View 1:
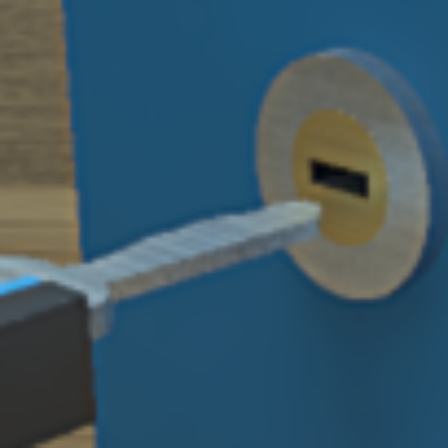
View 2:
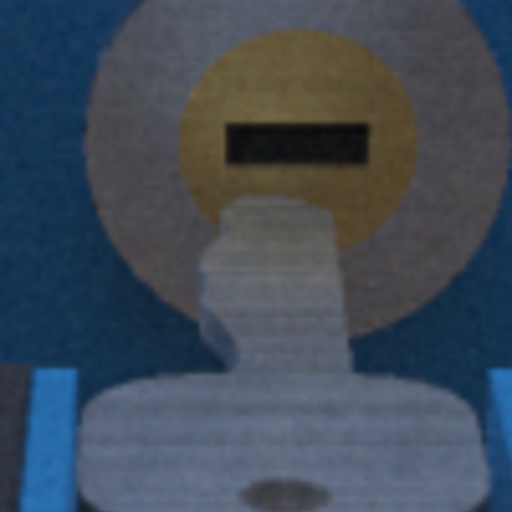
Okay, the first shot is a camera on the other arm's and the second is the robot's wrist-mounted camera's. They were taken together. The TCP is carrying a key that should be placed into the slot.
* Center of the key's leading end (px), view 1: (314, 212)
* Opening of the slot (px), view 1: (339, 178)
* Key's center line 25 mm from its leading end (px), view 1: (105, 276)
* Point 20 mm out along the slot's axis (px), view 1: (176, 227)
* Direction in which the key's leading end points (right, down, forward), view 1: [0.70, -0.26, 0.67]
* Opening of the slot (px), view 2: (298, 144)
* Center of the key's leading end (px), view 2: (262, 211)
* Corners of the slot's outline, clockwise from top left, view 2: (226, 122), (370, 122), (369, 165), (226, 165)
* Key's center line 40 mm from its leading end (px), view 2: (282, 497)
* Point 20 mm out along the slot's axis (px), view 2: (312, 263)
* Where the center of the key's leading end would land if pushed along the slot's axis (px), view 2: (262, 202)
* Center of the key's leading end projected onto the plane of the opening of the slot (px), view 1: (326, 208)
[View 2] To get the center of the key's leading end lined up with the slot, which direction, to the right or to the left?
Right
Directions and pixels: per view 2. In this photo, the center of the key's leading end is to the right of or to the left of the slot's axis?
Left
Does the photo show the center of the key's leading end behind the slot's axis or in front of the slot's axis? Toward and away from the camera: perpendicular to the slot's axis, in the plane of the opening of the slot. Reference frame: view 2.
Behind
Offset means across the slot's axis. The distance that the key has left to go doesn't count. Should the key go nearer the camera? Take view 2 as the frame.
Yes
